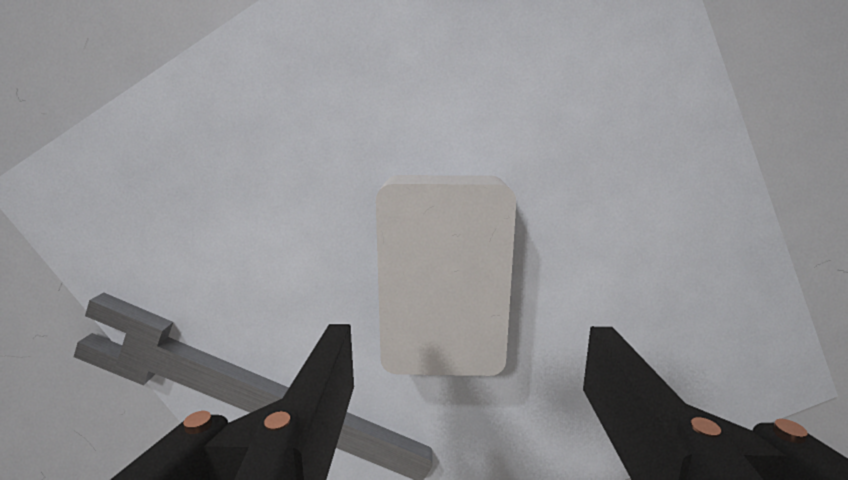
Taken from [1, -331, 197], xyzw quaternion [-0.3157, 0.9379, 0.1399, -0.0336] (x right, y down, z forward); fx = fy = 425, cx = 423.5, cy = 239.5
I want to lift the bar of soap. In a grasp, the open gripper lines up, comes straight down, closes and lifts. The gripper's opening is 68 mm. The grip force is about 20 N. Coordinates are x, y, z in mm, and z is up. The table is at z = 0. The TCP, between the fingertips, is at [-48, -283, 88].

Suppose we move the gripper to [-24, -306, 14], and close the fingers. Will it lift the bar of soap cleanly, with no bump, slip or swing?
Yes

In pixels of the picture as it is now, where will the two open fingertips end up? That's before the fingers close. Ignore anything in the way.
[367, 198] and [523, 198]

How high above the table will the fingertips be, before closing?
14 mm

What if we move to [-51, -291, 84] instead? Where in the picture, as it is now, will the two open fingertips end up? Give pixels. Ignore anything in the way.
[376, 335] and [606, 337]

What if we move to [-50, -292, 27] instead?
[394, 265] and [554, 266]

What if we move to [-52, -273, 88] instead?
[343, 388] and [571, 390]

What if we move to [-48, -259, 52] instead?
[335, 348] and [512, 350]

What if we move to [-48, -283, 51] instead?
[370, 304] and [552, 305]

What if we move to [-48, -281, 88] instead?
[348, 361] and [581, 363]
